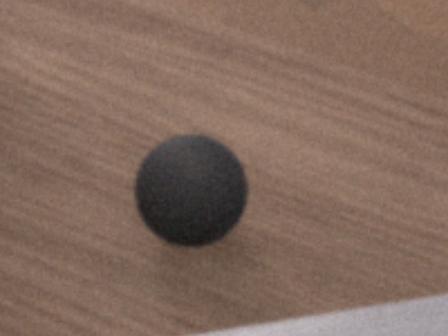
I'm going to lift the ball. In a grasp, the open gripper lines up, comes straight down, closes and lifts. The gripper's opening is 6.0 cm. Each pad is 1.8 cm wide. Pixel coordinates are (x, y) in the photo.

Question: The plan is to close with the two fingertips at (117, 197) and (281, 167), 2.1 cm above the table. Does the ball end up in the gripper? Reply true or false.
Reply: true
